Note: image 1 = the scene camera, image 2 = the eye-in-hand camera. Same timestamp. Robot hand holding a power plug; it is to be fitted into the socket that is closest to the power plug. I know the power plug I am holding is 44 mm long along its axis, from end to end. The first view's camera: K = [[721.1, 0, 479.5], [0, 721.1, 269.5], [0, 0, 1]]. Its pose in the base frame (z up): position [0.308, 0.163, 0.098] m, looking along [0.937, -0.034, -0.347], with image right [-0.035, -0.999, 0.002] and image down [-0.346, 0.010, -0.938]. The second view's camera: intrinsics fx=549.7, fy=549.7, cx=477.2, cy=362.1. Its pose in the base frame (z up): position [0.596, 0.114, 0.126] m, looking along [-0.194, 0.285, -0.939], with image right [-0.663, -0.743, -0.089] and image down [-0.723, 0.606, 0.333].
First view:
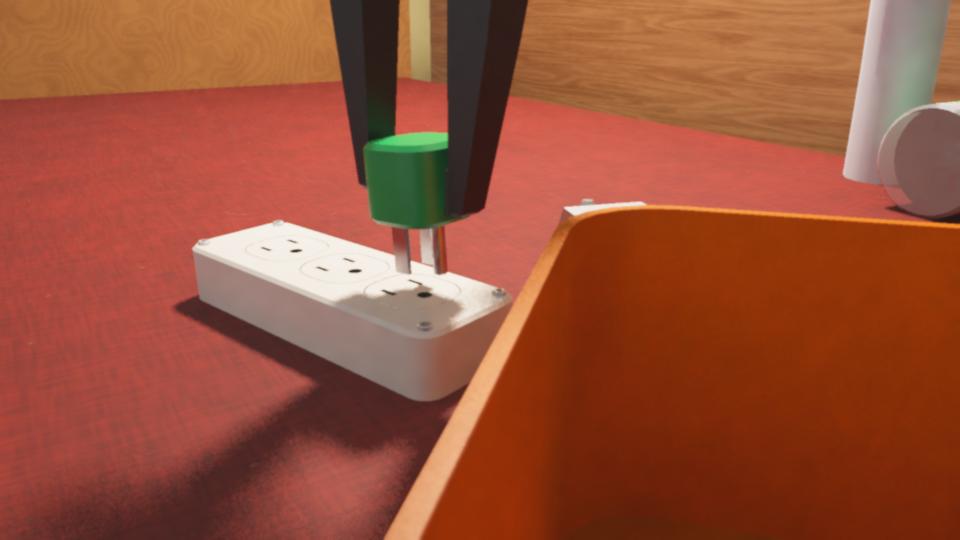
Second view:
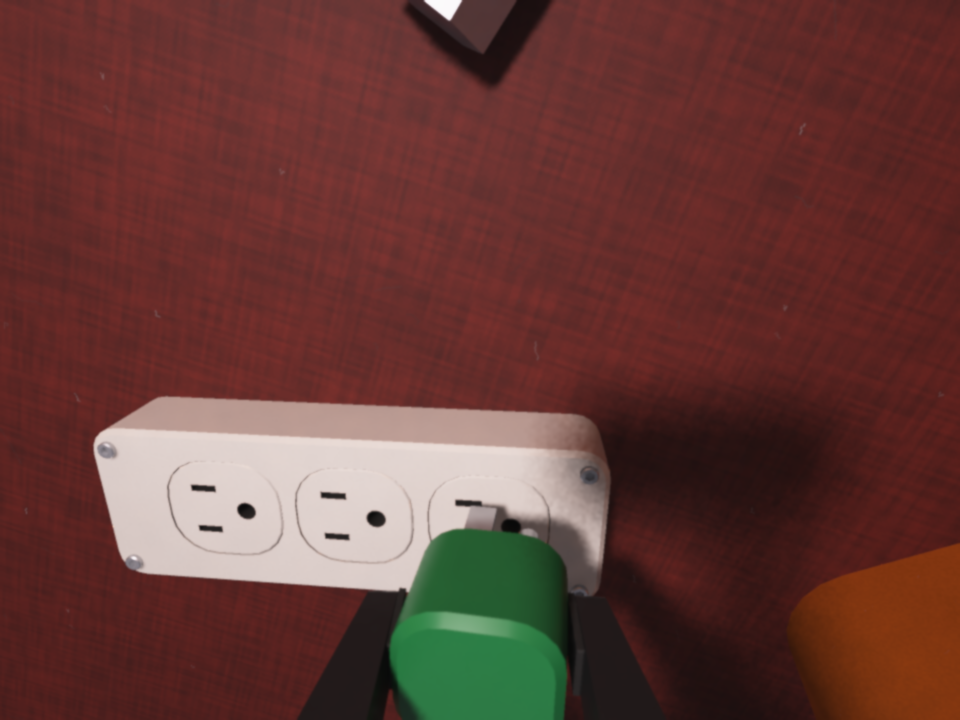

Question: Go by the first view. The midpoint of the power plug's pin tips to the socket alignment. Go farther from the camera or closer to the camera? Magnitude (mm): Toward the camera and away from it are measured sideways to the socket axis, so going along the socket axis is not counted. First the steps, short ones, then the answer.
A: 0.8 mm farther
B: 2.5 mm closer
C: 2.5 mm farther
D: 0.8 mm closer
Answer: The first view: tip at (428, 271), socket at (412, 290)
The second view: tip at (504, 533), socket at (488, 525)
Let g be the gap along the axis, d the offset away from the first view's camera, and s the offset to the right in the first view
s ≈ 5.5 mm
In the first view it looks 6.3 mm out along the axis: 0.93 g + 0.37 d = 6.3
In the second view it looks 4.1 mm across the axis (right is positive): -0.77 d + 0.64 s = 4.1
Solving: g = 7.1 mm, d = -0.8 mm
So: A

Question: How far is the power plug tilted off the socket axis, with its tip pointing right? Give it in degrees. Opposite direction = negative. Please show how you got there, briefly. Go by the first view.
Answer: Tip at (428, 271)
30 mm back along its center line: (421, 183)
If it were straight, that would be at (425, 184)
The difference has a component of 4.7 px left
At about 3.1 px/mm, that's 4.7 / 3.1 = 1.5 mm
Its tail end leans asin(1.5 / 30) = 3° that way, so its tip points right
So: 3

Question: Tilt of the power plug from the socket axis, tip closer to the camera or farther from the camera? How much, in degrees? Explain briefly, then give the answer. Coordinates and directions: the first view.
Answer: If it were straight, the power plug would be seen about 70° from end-on
It's seen about 73° from end-on
Its tail end leans 73 - 70 = 3° farther from the camera, so its tip points closer to the camera
So: closer, 3°

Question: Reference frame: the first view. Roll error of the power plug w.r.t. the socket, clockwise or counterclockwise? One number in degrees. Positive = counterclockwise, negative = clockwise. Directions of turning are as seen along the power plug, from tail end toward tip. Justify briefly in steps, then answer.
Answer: Across its tip, its midline runs from (413, 276) to (442, 265)
Matched to the socket, that would run from (413, 276) to (442, 265)
So it's rolled about 0°
So: 0

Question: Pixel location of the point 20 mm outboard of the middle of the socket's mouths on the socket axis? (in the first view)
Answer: (410, 234)

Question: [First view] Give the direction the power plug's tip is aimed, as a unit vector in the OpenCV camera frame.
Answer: [0.05, 0.95, 0.30]

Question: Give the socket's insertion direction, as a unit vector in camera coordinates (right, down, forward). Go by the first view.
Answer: [0.00, 0.94, 0.35]

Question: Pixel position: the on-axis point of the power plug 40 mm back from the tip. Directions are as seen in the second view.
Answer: (478, 674)

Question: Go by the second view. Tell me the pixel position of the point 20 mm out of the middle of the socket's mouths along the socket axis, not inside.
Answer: (481, 580)

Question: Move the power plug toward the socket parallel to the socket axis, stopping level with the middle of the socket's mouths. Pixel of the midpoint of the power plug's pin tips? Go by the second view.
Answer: (505, 515)

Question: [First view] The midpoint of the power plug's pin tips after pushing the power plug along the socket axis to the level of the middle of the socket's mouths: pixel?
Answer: (428, 290)
